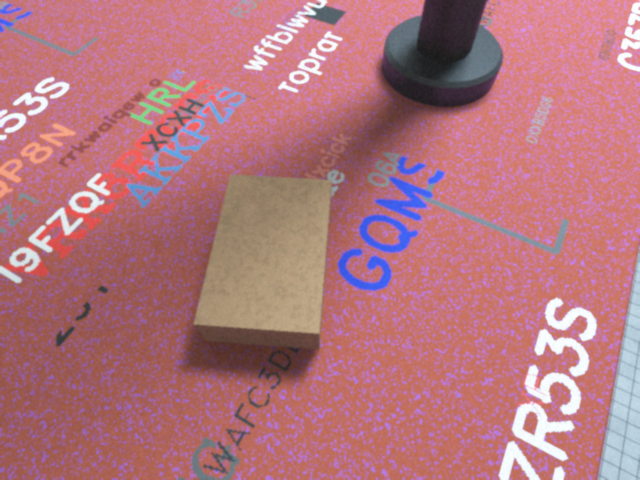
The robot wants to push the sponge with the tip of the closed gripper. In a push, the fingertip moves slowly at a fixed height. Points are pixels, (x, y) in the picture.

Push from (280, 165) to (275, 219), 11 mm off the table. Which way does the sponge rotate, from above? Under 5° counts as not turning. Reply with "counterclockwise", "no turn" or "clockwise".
no turn
